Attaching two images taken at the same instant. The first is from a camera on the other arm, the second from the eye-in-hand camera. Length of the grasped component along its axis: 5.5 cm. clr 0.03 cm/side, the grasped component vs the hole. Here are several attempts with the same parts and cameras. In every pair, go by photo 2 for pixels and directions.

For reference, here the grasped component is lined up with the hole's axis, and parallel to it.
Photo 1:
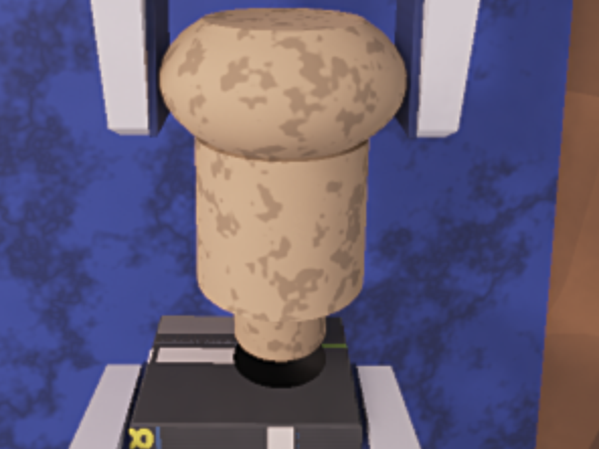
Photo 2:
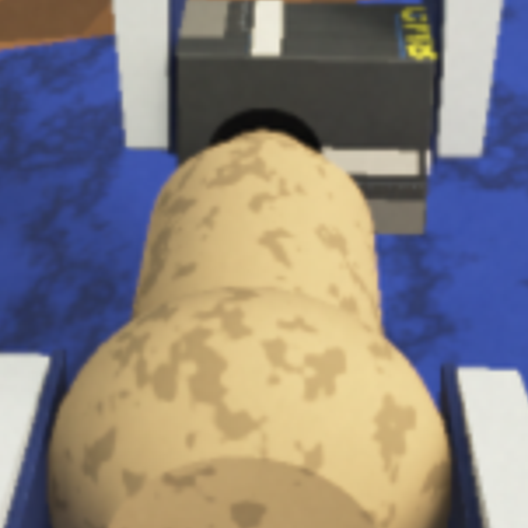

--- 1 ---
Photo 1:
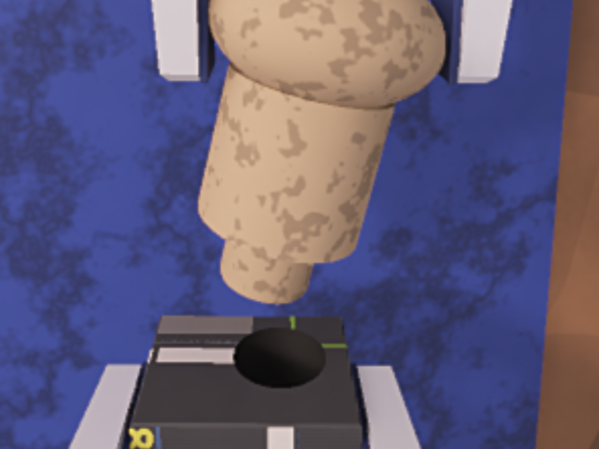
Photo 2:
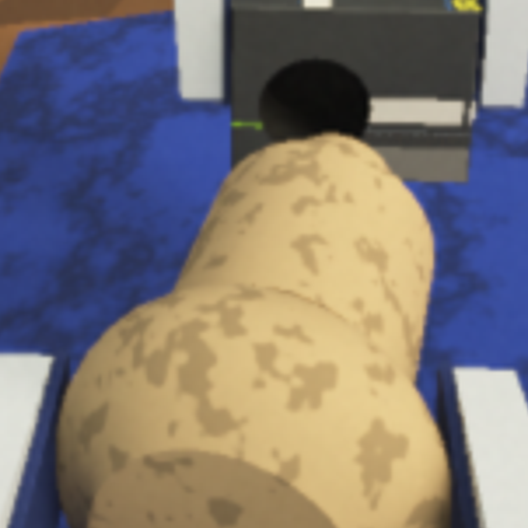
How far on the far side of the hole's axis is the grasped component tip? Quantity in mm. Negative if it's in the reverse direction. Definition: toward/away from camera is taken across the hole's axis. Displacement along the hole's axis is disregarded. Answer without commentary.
3.2

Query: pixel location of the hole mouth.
(315, 108)

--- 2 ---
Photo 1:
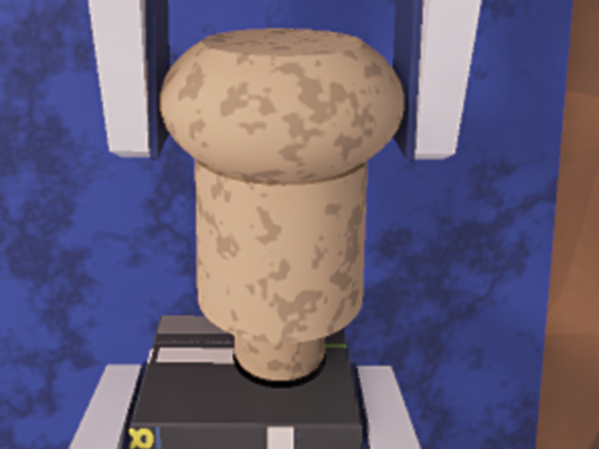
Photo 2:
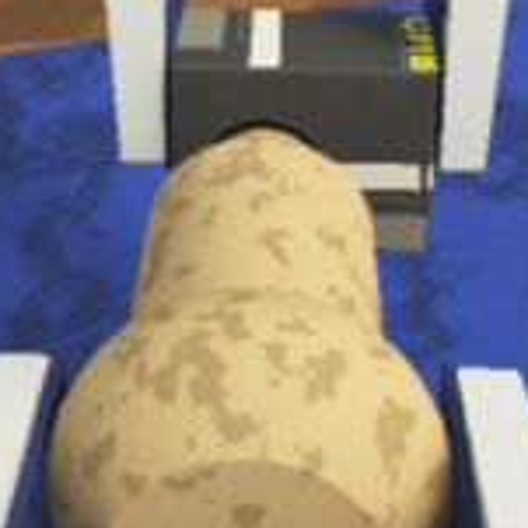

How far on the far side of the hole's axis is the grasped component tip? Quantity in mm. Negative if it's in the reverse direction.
0.0

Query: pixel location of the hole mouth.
(263, 173)
